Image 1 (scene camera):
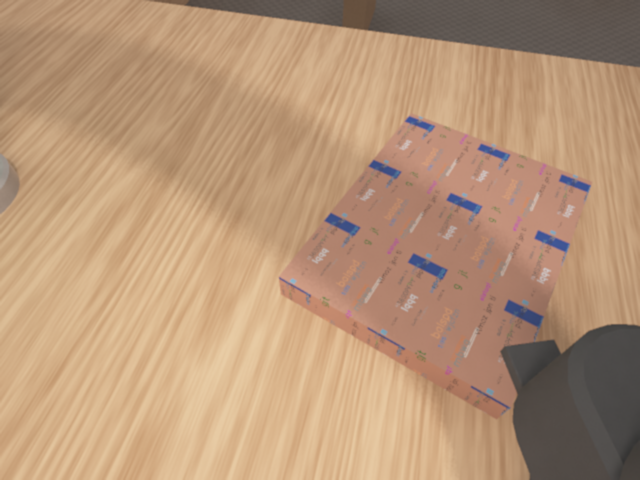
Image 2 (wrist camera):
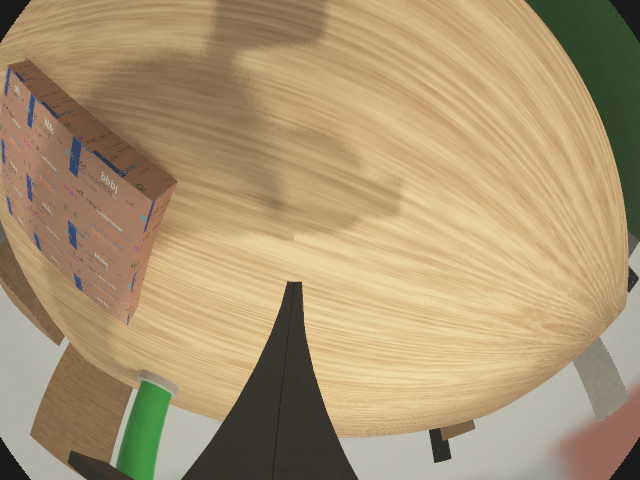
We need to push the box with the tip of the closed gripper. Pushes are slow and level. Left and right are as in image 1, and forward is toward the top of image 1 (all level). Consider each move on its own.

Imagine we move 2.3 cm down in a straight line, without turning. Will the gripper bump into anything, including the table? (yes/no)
no

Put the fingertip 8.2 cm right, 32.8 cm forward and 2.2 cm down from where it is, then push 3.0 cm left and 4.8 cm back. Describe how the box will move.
It slides along with almost no turn.

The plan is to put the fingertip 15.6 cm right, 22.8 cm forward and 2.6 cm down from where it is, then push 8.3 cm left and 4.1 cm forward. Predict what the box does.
It slides, and turns counterclockwise by about 25° (seen from above).
